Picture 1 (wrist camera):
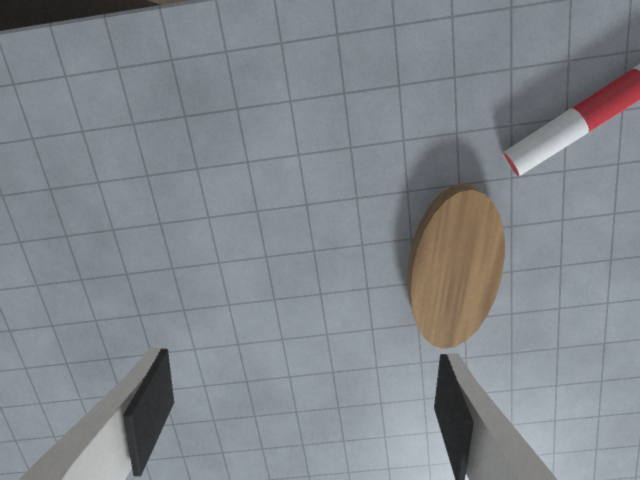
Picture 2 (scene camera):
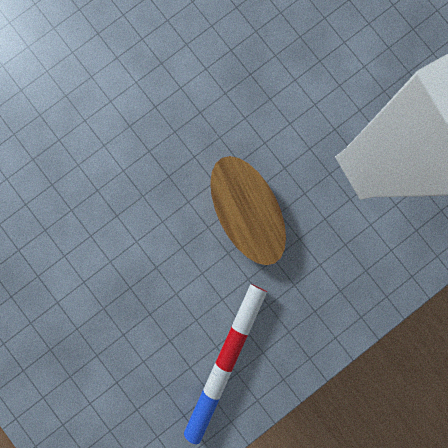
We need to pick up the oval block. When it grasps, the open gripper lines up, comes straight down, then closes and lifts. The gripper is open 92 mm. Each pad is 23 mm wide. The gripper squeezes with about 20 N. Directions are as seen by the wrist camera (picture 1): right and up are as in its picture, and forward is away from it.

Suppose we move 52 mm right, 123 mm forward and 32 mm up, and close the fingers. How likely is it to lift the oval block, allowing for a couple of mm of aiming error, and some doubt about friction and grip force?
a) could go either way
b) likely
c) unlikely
c

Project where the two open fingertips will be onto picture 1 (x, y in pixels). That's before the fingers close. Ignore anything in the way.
(321, 265) and (473, 267)

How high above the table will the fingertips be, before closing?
8 mm
